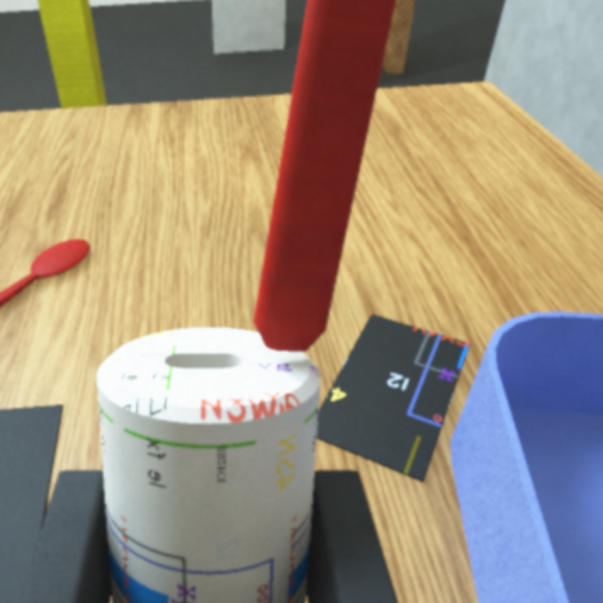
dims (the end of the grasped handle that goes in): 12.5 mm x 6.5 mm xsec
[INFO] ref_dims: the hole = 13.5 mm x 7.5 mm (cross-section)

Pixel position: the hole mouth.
(203, 360)
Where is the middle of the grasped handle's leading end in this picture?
(285, 347)
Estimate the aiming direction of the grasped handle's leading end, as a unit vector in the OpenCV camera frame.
[-0.14, 0.94, 0.30]
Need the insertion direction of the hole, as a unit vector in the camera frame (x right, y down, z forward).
[0.00, 0.95, 0.31]
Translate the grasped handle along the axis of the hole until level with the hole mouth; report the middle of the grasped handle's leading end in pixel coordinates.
(284, 360)
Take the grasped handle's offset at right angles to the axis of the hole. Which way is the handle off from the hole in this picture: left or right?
right
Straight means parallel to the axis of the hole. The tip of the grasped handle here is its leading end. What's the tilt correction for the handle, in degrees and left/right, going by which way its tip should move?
8° right
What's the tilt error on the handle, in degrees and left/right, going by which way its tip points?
8° left
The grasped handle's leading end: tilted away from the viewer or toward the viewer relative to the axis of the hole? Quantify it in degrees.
1 degree toward
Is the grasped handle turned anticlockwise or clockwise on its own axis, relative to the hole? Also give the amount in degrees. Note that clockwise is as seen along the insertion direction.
13 degrees anticlockwise
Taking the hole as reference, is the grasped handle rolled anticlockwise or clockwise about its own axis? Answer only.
anticlockwise
